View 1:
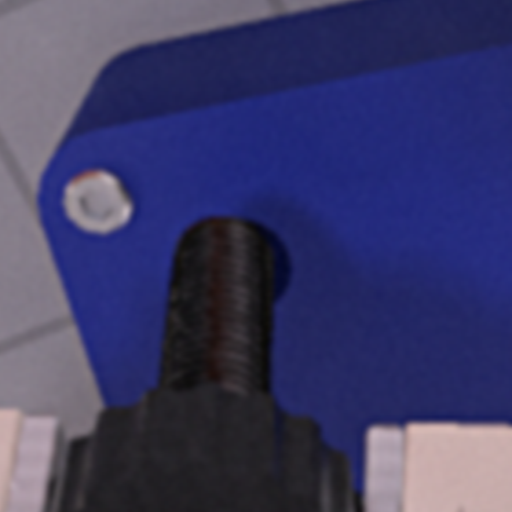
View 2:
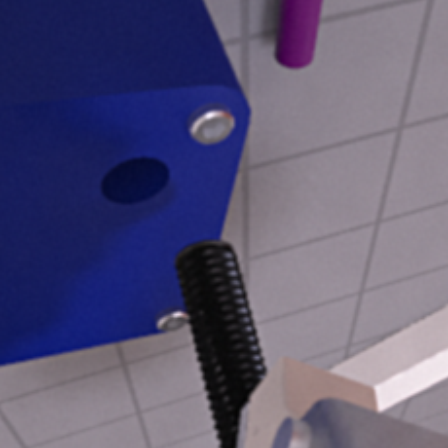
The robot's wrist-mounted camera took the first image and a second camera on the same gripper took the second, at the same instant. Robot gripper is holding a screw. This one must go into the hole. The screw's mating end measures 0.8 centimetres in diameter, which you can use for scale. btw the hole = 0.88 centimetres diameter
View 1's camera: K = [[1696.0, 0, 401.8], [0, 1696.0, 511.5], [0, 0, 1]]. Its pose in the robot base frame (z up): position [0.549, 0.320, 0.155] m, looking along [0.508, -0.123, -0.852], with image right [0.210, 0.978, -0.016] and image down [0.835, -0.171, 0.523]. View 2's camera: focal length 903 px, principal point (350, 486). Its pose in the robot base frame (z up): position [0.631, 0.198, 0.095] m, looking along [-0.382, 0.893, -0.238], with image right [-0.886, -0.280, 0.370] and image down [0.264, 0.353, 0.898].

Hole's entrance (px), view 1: (239, 267)
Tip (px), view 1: (223, 259)
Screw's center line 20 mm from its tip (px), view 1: (214, 403)
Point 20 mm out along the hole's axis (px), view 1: (212, 376)
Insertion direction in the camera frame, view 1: [0.02, -0.52, 0.85]
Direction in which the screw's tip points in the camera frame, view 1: [-0.05, -0.60, 0.80]
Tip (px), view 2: (204, 255)
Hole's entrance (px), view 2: (135, 181)
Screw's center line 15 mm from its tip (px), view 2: (231, 363)
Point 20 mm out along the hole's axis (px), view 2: (188, 318)
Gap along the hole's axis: 11.1 mm
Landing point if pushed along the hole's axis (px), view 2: (175, 182)
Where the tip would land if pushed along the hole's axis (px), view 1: (237, 205)
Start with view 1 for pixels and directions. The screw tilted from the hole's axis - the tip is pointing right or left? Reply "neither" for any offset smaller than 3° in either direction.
Left
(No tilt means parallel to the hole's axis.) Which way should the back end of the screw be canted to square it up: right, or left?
It should be canted left.
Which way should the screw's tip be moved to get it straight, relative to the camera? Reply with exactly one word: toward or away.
away
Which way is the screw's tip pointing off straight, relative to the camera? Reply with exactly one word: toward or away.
toward
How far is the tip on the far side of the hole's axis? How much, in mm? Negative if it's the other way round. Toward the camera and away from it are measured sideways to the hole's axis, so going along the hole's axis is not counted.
-5.3
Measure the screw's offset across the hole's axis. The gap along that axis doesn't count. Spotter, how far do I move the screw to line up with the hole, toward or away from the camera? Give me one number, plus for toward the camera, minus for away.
-5.3 mm
